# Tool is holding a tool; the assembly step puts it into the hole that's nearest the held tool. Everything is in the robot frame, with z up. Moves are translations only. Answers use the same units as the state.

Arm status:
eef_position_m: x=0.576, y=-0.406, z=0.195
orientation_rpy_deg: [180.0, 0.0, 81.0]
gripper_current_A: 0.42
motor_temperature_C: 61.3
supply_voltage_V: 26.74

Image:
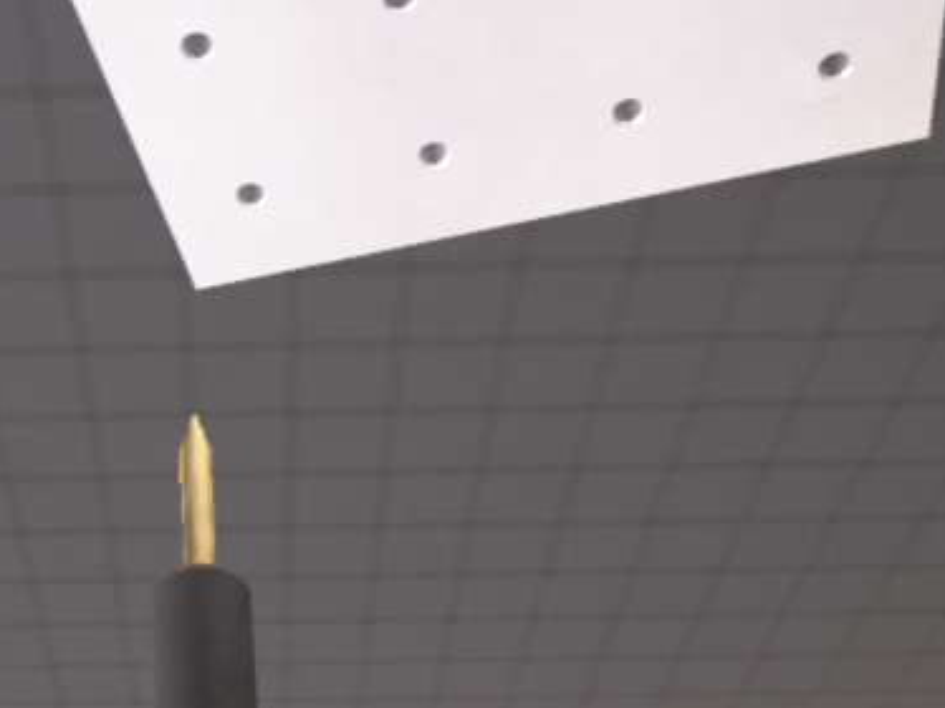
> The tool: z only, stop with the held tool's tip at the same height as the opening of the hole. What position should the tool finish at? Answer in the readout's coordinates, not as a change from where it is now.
x=0.576, y=-0.406, z=0.152
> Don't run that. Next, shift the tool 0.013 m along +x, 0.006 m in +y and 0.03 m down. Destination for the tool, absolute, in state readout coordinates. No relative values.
x=0.589, y=-0.400, z=0.165
